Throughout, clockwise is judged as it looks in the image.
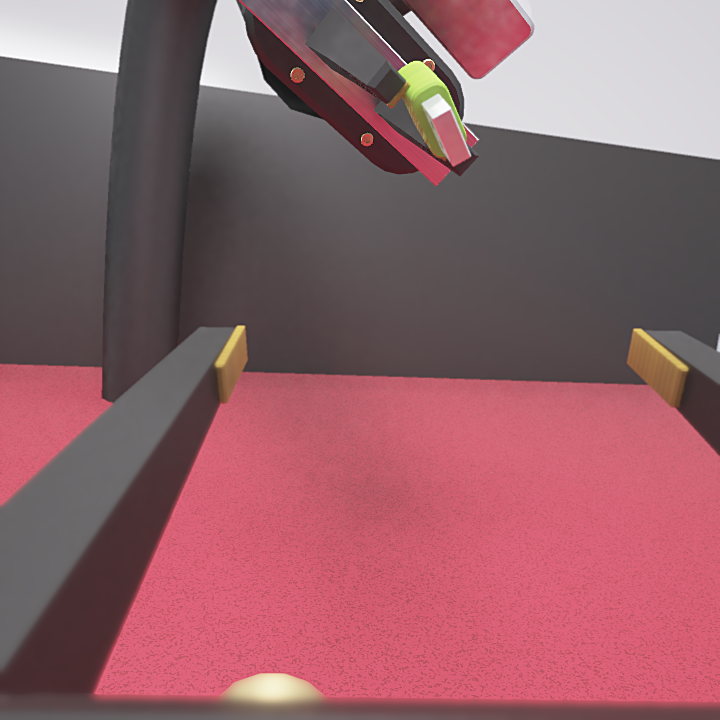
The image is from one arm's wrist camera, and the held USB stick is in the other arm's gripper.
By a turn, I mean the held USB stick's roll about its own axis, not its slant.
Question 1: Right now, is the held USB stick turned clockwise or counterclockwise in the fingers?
Clockwise
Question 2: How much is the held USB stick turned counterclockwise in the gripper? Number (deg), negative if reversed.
-19
